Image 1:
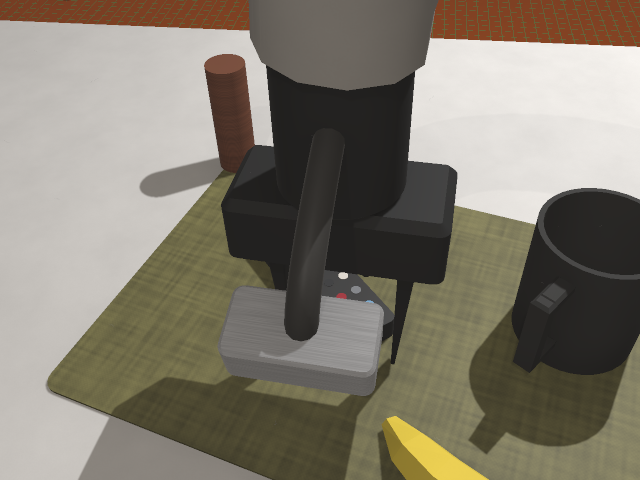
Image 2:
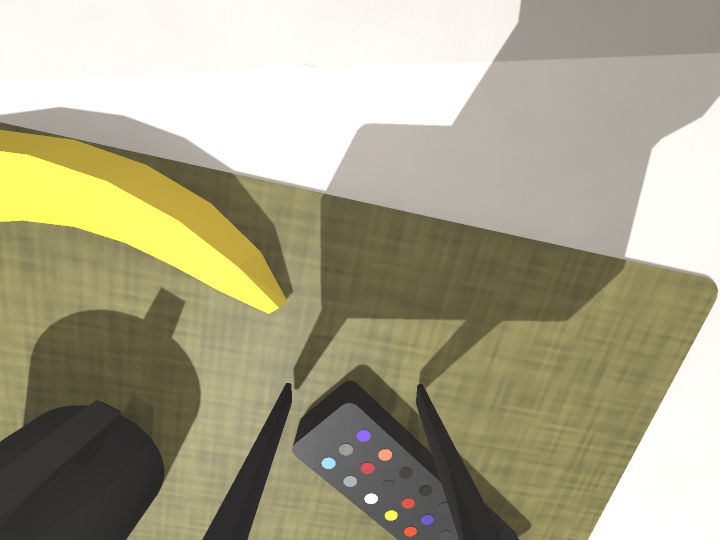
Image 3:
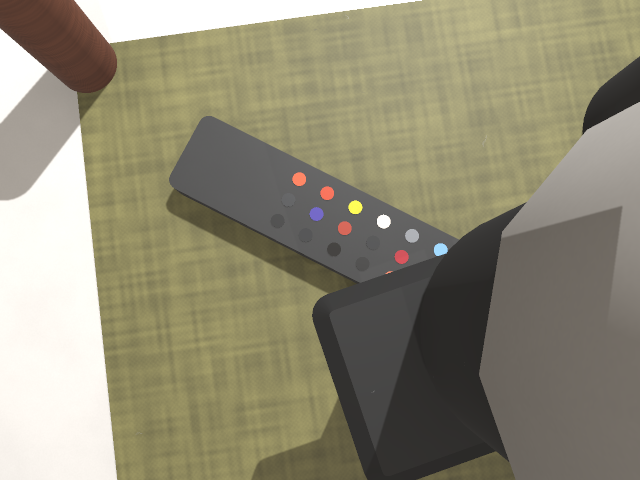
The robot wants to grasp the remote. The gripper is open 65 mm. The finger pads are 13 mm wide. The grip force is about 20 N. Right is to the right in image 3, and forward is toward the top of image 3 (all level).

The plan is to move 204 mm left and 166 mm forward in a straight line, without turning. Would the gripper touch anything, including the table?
Yes.
